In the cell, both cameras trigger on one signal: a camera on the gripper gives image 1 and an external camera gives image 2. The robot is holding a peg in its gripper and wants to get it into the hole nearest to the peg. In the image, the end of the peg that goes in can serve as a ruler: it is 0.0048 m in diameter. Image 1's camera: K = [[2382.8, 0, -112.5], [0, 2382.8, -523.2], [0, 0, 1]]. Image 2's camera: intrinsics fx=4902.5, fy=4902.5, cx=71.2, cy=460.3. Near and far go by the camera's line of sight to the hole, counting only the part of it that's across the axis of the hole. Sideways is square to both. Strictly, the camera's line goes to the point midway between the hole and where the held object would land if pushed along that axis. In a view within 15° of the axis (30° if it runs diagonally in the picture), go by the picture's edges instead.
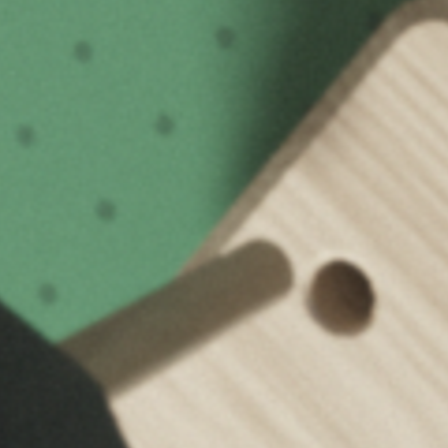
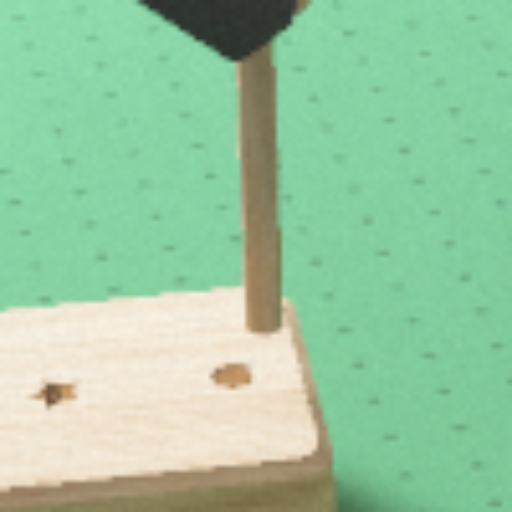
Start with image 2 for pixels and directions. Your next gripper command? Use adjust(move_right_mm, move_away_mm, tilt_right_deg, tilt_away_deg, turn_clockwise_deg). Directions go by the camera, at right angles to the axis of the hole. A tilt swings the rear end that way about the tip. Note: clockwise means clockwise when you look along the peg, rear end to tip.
adjust(-4.1, -0.6, -1, -5, 0)
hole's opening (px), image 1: (340, 294)
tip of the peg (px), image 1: (264, 271)
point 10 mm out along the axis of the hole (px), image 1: (291, 324)
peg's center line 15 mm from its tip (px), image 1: (166, 327)
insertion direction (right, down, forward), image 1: [0.50, 0.09, 0.86]
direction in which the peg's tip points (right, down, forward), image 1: [0.56, 0.03, 0.83]
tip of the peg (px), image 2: (264, 326)
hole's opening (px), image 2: (234, 375)
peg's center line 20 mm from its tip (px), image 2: (259, 180)
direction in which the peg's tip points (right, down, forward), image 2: [0.05, 0.89, 0.46]
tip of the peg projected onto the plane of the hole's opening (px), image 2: (266, 371)
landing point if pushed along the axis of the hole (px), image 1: (296, 254)
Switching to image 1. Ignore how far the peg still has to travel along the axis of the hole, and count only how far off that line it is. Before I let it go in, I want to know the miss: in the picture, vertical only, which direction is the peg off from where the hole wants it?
Up
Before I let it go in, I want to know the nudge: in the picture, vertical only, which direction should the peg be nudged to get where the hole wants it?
Down
